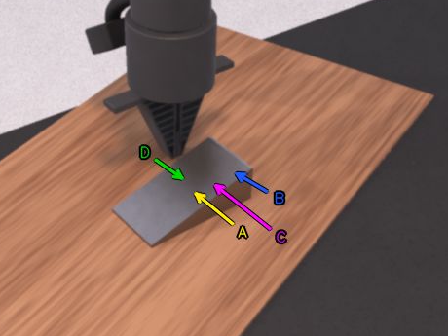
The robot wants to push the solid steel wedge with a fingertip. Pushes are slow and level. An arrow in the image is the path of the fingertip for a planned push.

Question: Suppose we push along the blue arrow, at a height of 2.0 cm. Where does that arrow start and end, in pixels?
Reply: From (266, 191) to (236, 173)

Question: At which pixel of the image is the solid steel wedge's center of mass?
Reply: (196, 188)

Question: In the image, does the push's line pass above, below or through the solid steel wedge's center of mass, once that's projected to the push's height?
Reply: Above it

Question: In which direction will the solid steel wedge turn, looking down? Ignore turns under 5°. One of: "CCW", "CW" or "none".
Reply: CCW
